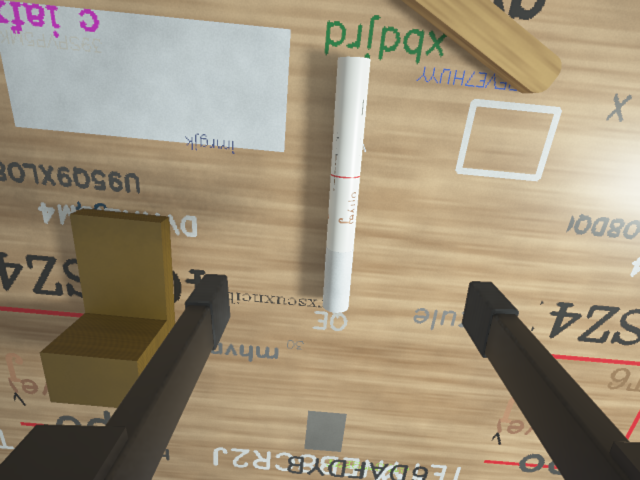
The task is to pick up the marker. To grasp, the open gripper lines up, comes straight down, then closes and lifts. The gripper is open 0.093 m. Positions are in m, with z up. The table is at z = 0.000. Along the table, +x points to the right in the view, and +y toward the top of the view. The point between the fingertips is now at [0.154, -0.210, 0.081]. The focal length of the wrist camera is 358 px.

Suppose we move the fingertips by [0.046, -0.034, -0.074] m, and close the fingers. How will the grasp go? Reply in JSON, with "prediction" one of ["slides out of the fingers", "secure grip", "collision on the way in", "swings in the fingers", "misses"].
{"prediction": "collision on the way in"}
